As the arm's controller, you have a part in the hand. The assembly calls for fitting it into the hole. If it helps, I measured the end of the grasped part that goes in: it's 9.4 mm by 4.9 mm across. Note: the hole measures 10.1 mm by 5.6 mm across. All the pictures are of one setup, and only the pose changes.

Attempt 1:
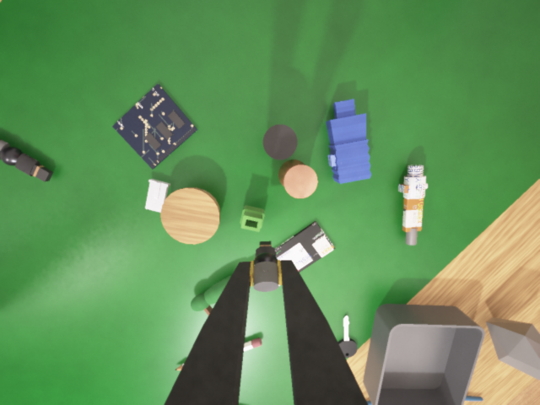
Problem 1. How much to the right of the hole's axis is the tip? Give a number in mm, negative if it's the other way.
12
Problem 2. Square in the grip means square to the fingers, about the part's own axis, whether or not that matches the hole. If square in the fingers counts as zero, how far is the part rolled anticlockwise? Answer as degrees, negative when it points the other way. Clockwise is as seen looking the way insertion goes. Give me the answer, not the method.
0
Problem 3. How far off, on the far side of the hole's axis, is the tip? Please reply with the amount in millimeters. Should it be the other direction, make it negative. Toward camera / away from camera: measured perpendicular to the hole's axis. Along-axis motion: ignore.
13
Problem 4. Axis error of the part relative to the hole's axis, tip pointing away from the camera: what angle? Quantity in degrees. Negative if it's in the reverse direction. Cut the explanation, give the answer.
0
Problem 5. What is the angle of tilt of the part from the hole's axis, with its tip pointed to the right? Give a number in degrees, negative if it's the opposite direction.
0
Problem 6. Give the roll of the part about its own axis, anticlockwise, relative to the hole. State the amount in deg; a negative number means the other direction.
16
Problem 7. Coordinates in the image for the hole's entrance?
(251, 223)
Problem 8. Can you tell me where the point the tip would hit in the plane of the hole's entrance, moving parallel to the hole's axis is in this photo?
(265, 238)

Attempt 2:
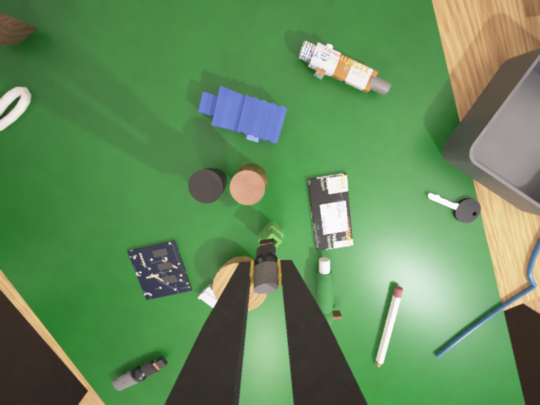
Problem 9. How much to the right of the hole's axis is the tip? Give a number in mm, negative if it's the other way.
-4
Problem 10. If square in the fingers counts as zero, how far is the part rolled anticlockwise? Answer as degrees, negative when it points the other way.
9
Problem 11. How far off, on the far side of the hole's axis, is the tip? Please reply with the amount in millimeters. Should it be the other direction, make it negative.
-4
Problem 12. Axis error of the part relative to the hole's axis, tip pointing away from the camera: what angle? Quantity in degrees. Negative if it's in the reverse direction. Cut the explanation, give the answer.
-2
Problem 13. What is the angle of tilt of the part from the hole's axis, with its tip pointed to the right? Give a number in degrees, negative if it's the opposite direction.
-1
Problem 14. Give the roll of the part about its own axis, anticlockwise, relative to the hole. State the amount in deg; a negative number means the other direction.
-38
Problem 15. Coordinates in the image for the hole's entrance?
(271, 244)
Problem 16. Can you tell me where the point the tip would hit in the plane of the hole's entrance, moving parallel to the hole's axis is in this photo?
(266, 239)

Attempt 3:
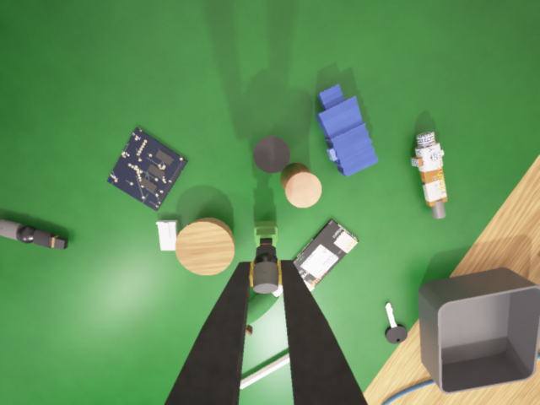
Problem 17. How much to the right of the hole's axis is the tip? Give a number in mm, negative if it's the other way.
0
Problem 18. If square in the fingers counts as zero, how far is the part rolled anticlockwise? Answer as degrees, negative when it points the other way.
0
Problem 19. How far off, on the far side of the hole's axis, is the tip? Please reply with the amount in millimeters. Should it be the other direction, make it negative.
0
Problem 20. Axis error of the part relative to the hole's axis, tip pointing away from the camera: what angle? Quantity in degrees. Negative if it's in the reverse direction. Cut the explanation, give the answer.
0
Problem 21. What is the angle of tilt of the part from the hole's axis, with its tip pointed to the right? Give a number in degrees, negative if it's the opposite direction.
0
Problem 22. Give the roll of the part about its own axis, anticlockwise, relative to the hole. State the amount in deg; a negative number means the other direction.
0
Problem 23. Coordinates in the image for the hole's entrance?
(266, 241)
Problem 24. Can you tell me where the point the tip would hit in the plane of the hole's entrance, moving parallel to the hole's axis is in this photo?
(266, 241)

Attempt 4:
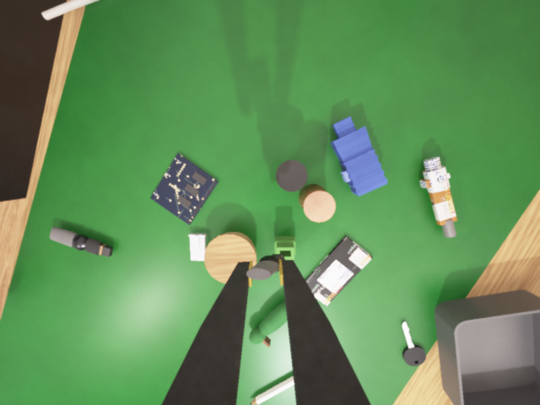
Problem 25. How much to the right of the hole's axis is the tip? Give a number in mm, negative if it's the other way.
-5
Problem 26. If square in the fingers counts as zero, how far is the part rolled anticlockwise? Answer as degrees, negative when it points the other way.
-2
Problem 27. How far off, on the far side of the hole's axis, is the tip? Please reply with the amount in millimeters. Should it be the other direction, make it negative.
-5
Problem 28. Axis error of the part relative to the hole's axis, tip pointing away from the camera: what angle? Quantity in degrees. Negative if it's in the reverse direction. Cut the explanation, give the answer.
13
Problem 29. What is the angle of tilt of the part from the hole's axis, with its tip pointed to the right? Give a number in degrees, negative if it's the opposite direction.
9
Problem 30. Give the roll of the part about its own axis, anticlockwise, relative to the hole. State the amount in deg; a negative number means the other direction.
0
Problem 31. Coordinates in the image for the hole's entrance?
(285, 253)
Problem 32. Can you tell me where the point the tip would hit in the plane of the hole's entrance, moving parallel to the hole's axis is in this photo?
(279, 248)

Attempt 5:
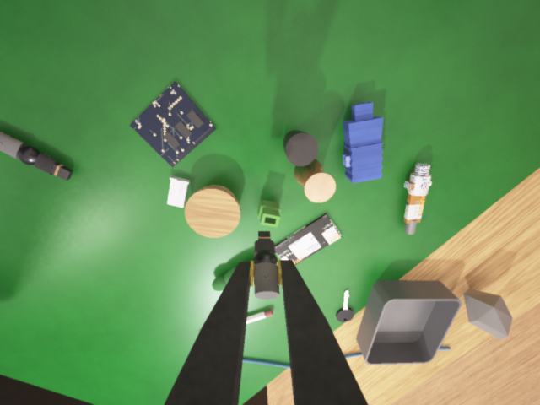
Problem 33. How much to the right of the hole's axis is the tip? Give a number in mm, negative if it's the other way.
-7
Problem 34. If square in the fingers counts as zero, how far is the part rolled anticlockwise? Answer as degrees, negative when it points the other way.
-5
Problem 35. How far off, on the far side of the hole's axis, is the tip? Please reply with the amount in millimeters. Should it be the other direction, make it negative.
-4
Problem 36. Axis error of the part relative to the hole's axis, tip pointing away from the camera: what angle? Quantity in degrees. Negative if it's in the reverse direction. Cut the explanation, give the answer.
-4
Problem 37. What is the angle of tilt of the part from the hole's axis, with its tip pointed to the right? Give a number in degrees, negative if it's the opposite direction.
1
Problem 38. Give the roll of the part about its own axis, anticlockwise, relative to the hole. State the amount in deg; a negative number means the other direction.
11
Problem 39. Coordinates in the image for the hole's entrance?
(270, 220)
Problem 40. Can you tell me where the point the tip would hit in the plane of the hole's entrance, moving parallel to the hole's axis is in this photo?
(262, 217)

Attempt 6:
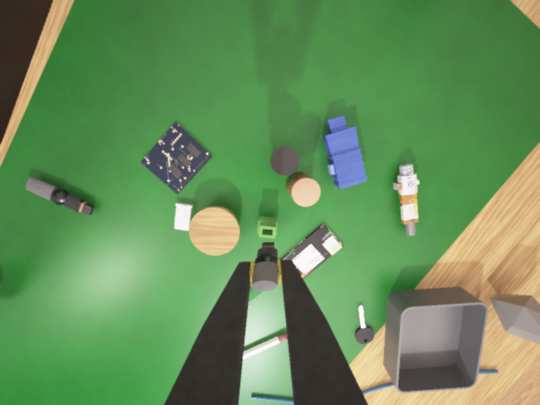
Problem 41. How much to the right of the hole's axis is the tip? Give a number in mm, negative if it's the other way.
0
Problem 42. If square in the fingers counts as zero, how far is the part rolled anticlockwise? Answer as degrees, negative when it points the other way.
0
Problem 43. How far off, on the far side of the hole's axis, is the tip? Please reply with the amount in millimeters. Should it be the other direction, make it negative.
-2
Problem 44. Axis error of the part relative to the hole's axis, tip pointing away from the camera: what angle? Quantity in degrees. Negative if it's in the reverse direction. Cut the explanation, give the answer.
0
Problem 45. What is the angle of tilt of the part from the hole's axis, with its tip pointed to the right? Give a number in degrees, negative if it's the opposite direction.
3
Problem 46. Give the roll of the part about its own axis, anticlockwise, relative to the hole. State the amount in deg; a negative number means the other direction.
9
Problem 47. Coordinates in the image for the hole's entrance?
(267, 232)
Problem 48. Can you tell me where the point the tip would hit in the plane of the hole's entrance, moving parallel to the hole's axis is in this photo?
(267, 229)

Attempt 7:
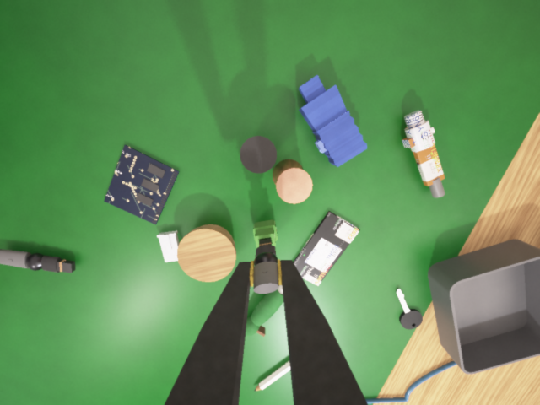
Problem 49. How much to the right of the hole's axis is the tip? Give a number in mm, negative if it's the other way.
0
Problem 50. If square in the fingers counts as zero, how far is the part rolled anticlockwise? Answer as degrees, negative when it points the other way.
7
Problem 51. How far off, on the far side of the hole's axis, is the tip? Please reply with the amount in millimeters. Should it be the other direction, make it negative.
0
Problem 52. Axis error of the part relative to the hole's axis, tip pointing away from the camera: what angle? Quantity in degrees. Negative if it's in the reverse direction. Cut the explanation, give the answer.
0
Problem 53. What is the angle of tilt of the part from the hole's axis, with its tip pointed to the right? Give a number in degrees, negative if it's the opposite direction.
0
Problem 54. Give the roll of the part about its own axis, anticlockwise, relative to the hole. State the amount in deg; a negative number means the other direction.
0
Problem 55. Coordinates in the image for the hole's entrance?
(265, 241)
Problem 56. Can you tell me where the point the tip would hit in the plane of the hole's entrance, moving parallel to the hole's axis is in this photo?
(265, 241)

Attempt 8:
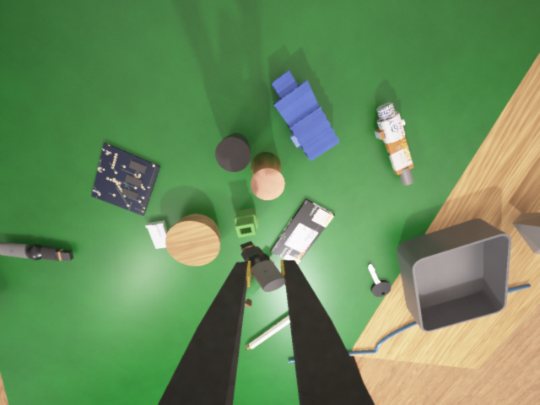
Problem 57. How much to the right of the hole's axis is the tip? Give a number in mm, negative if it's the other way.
1
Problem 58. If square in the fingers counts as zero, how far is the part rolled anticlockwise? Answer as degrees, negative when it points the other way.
11
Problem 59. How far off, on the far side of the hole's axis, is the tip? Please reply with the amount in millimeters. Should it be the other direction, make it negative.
0
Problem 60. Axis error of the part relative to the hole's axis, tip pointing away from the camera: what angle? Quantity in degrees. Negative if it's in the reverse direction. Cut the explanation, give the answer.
14
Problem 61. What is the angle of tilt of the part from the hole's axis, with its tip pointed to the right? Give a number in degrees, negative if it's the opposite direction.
-17
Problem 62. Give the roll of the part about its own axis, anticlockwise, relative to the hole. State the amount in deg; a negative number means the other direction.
0
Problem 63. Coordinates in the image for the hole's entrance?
(245, 230)
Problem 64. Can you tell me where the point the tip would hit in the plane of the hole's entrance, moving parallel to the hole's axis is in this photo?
(247, 230)
